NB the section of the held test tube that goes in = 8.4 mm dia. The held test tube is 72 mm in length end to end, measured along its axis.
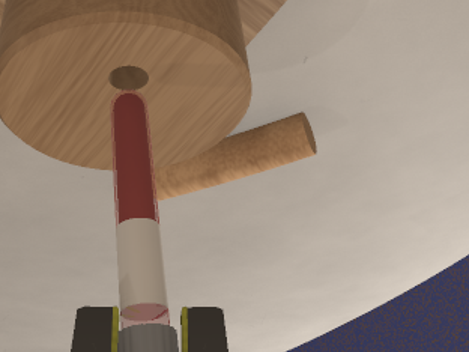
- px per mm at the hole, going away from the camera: 2.6
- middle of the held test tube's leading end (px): [127, 94]
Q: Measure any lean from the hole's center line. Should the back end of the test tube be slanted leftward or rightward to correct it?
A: It should be slanted leftward.
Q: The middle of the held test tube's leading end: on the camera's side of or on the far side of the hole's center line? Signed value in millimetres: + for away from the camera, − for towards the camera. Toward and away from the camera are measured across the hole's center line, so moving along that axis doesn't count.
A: -2.8
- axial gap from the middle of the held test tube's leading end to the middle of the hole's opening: 6.9 mm
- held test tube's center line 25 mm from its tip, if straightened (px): [127, 189]
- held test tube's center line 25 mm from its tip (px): [134, 184]
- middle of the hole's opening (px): [128, 78]
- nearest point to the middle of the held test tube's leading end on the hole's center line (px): [128, 101]
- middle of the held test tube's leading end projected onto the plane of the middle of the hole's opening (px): [127, 71]
